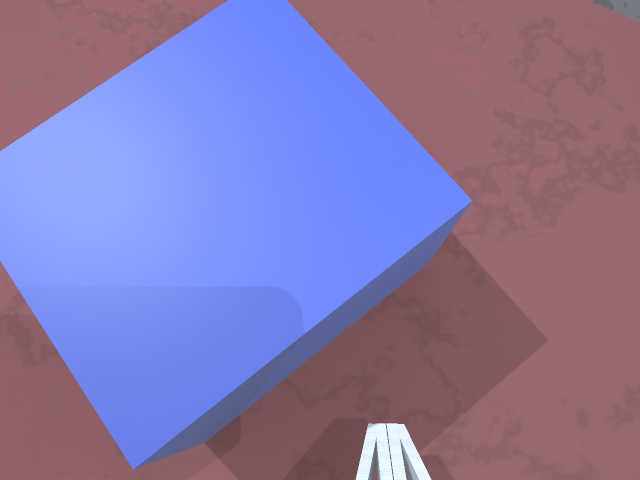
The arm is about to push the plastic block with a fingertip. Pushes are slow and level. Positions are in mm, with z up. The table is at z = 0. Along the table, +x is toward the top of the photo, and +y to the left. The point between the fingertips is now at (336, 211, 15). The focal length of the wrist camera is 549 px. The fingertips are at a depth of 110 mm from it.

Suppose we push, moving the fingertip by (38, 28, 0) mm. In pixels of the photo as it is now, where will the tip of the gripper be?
(251, 250)

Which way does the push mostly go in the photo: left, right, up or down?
up

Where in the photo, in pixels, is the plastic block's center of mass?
(231, 230)

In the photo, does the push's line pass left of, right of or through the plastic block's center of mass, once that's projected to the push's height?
Through it

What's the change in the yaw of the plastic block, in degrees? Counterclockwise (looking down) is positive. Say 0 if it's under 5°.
0

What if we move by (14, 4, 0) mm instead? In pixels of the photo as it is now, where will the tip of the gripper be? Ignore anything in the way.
(364, 362)
